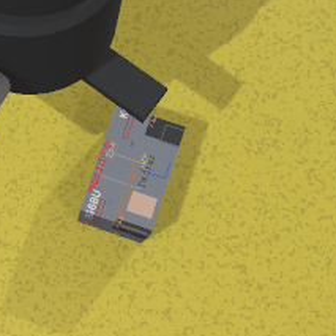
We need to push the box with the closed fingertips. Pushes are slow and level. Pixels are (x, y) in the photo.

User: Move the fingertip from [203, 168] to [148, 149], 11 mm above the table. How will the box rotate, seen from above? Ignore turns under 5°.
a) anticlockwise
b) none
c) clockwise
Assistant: a
